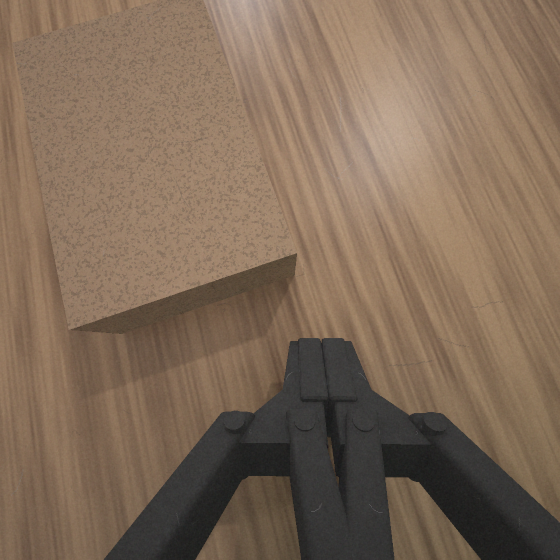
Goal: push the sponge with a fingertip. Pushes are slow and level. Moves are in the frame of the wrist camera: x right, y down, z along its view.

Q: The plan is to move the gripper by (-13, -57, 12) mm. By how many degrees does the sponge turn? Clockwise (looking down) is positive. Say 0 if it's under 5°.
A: -21

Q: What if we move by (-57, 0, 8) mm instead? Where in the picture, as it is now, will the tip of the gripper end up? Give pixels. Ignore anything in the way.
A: (143, 351)

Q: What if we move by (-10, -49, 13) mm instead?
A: (284, 207)

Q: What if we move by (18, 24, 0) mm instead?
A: (379, 436)

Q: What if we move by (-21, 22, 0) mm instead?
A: (250, 429)

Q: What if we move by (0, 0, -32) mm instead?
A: (339, 396)

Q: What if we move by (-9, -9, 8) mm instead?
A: (289, 324)

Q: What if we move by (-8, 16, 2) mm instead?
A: (291, 406)
